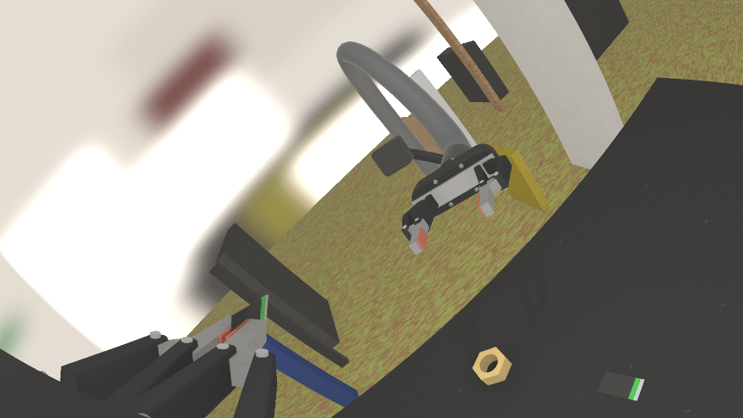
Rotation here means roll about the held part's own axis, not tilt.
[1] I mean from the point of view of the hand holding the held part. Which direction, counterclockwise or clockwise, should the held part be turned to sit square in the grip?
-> counterclockwise
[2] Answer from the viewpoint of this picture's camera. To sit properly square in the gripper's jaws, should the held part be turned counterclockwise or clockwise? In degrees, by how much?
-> counterclockwise, 6°
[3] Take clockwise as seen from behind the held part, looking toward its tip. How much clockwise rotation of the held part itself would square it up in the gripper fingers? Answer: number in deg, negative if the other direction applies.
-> -6
